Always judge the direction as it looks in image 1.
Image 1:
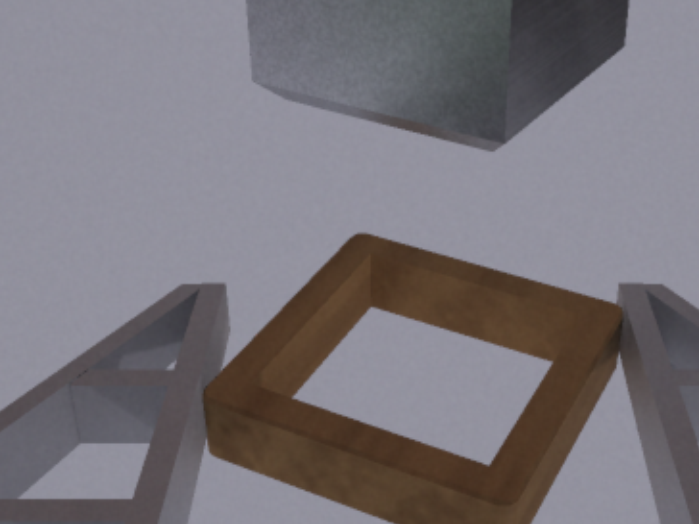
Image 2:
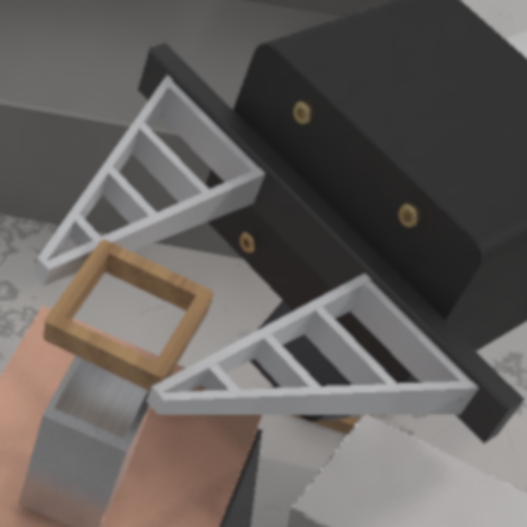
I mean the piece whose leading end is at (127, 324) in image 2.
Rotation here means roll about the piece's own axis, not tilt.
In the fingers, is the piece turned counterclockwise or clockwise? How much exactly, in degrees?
clockwise, 26°

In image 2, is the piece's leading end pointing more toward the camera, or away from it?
away
